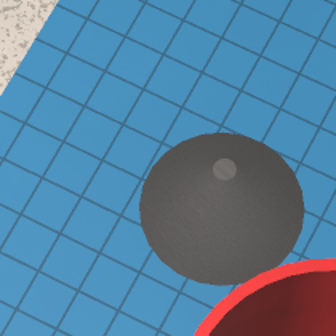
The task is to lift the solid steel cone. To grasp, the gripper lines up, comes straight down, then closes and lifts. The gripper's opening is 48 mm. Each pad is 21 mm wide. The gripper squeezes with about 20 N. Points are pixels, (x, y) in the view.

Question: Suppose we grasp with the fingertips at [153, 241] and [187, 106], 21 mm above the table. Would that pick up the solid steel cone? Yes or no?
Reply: No
